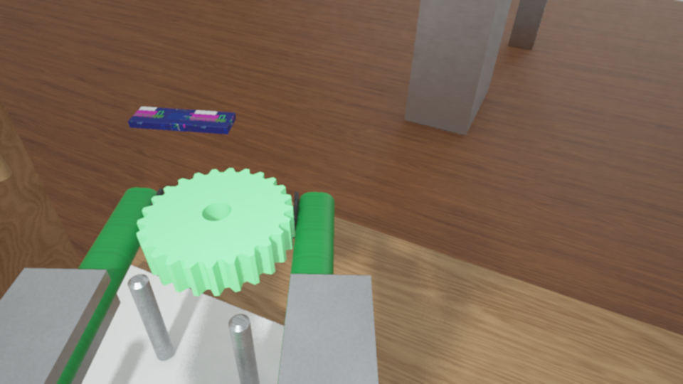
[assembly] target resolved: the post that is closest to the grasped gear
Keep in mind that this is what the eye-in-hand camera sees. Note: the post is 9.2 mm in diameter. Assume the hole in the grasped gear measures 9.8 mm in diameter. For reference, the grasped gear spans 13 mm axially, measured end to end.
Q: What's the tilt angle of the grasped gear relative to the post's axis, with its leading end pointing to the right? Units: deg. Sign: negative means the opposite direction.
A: 2
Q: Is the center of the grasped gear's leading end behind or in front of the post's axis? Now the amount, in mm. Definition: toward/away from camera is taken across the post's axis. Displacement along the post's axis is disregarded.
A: 0.7 mm in front
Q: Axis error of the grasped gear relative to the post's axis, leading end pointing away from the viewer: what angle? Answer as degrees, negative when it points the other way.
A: -1
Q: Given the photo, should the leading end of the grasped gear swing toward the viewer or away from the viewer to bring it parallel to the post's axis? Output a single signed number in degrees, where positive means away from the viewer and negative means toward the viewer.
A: 1
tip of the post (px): [238, 320]
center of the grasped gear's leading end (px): [223, 238]
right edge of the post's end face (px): [245, 318]
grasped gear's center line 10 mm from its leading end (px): [218, 217]
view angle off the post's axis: 37°
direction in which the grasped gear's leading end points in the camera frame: [0.01, 0.79, 0.62]
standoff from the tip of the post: 49.1 mm
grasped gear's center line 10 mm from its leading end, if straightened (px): [219, 217]
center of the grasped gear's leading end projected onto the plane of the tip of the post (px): [238, 321]
